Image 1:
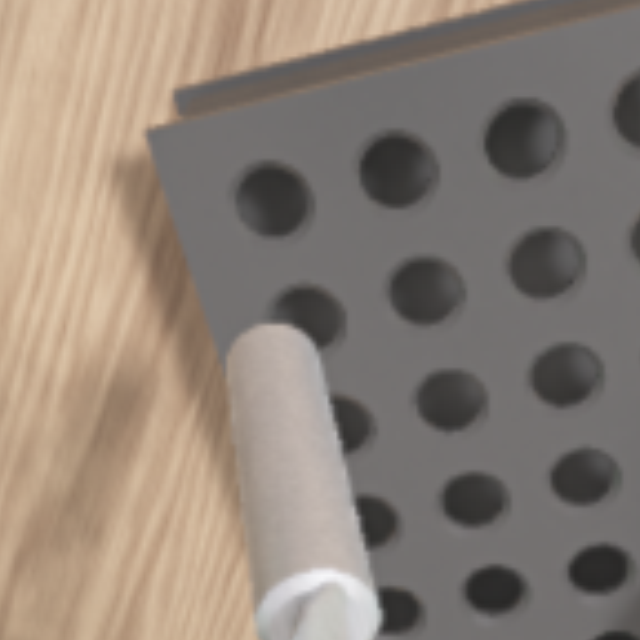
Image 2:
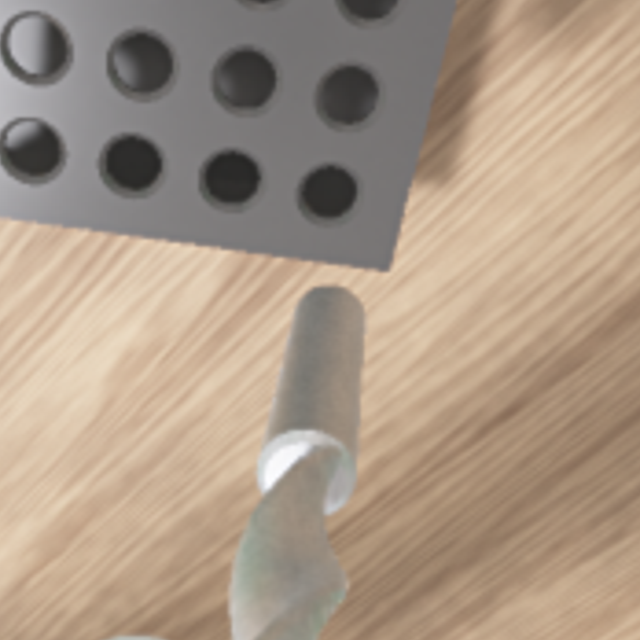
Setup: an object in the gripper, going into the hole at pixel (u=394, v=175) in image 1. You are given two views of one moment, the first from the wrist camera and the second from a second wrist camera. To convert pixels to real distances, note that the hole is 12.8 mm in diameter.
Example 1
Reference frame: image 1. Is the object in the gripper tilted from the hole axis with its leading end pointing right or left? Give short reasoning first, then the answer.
Leading end at [272, 362]
50 mm back along its center line: [310, 581]
If it were straight, that would be at [231, 555]
The difference has a component of 81.3 px right
At about 9.71 px/mm, that's 81.3 / 9.71 = 8.4 mm
Its tail end leans asin(8.4 / 50) = 10° that way, so its leading end points left
=> Left
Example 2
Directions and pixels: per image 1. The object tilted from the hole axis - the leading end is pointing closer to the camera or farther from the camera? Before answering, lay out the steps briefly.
Leading end at [272, 362]
50 mm back along its center line: [310, 581]
If it were straight, that would be at [231, 555]
The difference has a component of 20.9 px farther from the camera
At about 8.16 px/mm, that's 20.9 / 8.16 = 2.6 mm
Its tail end leans asin(2.6 / 50) = 3° that way, so its leading end points closer to the camera
=> Closer
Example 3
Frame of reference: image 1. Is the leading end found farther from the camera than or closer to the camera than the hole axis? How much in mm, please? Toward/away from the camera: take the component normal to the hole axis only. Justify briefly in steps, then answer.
Image 1: leading end at [272, 362], hole at [394, 175]
Image 2: leading end at [329, 316], hole at [232, 181]
Let g be the gap along the axis, d the offset away from image 1's camera, and s the offset to the right in image 1
s ≈ -15.2 mm
In image 1 it looks 24.3 mm out along the axis: 0.26 g + 0.96 d + 0.12 s = 24.3
In image 2 it looks 22.3 mm out along the axis: 0.36 g - 0.83 d - 0.43 s = 22.3
Solving: g = 65.6 mm, d = 9.5 mm
=> 9.5 mm farther
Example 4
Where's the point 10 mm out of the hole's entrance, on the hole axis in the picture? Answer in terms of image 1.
[394, 191]
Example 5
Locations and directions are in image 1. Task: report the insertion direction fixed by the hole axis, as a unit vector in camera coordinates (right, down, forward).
[0.00, -0.55, 0.84]
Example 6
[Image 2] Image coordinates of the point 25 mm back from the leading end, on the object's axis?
[321, 373]
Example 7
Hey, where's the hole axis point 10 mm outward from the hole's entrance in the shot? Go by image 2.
[231, 197]
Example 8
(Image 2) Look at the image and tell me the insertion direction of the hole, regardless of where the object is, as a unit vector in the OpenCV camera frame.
[0.00, -0.53, 0.84]
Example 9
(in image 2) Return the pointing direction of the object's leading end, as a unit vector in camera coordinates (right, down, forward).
[0.12, -0.42, 0.90]
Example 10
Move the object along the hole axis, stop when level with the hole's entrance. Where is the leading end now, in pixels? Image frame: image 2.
[311, 178]
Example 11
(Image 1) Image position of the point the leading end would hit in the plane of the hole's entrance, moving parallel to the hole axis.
[303, 216]
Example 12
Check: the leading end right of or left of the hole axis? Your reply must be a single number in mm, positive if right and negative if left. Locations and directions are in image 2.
+17.9
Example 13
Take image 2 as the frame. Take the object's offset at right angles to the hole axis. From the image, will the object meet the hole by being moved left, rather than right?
Yes
